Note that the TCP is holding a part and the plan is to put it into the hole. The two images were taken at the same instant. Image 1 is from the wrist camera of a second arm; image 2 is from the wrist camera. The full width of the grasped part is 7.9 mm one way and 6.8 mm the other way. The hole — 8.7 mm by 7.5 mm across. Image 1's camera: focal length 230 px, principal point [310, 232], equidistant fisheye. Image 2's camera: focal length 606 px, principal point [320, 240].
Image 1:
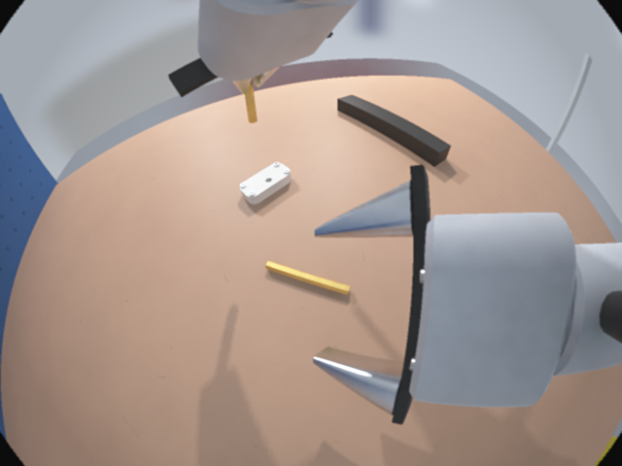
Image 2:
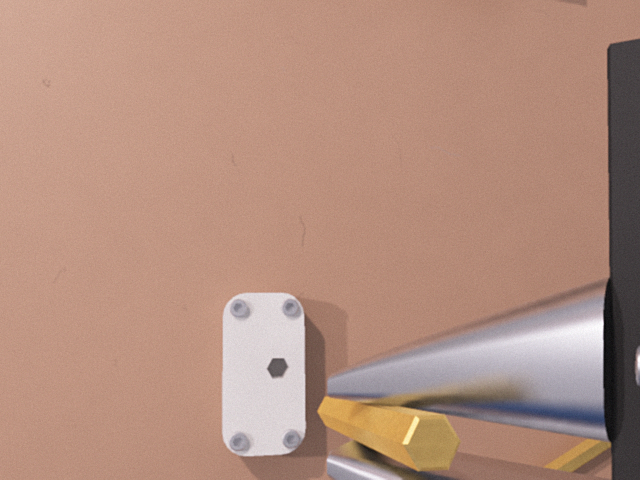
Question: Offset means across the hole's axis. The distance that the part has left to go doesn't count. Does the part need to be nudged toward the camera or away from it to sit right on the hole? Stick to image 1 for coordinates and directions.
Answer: Away from it
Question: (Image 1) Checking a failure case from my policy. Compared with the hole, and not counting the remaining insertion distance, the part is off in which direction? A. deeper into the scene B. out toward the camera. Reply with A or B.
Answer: B
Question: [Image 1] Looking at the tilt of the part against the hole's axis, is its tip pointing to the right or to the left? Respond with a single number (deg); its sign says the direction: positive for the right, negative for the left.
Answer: -5.2
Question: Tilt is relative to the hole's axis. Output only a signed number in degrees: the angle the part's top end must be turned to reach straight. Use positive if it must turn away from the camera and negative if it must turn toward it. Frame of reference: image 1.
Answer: -2.4
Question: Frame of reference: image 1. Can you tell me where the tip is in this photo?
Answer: [253, 121]
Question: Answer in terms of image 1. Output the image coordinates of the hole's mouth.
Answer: [268, 180]
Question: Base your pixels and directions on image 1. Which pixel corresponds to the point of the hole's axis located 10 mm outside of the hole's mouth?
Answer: [266, 173]
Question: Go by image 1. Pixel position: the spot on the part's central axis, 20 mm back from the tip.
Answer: [250, 101]
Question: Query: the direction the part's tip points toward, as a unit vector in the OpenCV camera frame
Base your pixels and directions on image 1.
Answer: [0.00, 0.63, 0.78]
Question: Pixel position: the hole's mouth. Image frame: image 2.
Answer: [278, 368]
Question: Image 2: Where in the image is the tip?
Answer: [332, 410]
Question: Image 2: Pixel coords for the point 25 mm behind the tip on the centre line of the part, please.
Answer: [354, 417]
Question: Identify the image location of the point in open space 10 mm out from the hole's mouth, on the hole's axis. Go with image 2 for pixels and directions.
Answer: [280, 370]
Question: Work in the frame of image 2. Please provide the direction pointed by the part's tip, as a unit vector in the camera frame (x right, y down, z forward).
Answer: [-0.15, 0.21, 0.96]
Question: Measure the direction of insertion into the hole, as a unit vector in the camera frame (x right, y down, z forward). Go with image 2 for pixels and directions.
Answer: [-0.16, 0.12, 0.98]
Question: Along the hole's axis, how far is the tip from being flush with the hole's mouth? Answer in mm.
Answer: 77 mm
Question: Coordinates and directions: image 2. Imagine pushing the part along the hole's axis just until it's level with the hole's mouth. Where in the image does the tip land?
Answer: [295, 377]
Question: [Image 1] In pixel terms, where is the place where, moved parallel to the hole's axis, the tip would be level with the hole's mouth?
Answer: [269, 184]
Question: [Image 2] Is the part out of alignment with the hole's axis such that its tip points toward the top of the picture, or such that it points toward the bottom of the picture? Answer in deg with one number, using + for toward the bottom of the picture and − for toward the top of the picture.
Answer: 5.7
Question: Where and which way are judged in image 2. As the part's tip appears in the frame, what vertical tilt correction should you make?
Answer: Tip tilted up
